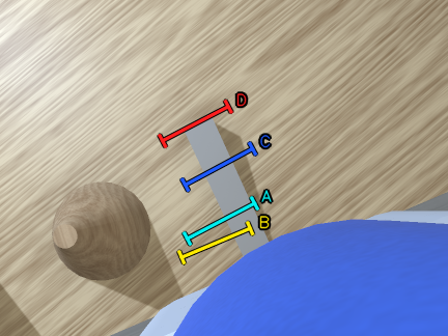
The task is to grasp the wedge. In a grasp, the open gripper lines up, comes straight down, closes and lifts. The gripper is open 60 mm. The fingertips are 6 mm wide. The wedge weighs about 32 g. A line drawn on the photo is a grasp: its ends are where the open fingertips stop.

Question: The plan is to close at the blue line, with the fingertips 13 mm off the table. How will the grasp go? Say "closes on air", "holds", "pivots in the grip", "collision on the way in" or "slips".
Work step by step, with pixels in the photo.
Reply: Open fingertips: [185, 184] and [252, 148]
Way in: clear.
The fingers overlap it by 4 mm from their tips.
Width at the pads: 23 mm
Once gripped, the pads press on it head-on.
Weight: about 32 g
Center of mass: [221, 174], 6 mm horizontally from the middle of where it's gripped
The pads can hold that.
Answer: holds
